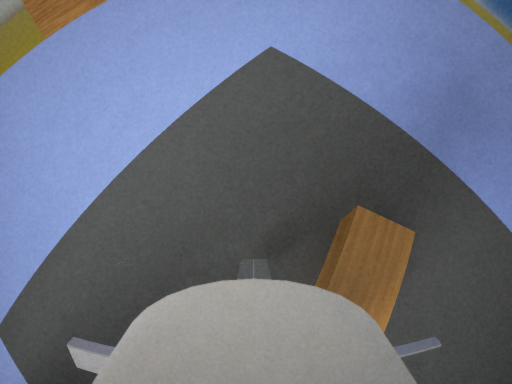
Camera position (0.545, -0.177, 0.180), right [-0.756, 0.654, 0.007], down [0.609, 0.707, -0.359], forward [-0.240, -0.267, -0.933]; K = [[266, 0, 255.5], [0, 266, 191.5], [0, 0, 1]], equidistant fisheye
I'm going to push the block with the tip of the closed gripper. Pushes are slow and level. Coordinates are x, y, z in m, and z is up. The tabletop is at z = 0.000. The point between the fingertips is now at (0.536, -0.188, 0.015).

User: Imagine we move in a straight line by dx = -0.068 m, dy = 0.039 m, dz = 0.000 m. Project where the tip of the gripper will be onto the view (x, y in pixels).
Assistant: (369, 240)

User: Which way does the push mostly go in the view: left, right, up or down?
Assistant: right

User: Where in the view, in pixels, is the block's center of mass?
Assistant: (358, 278)

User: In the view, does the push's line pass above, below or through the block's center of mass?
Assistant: Above it

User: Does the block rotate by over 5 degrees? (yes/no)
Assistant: yes
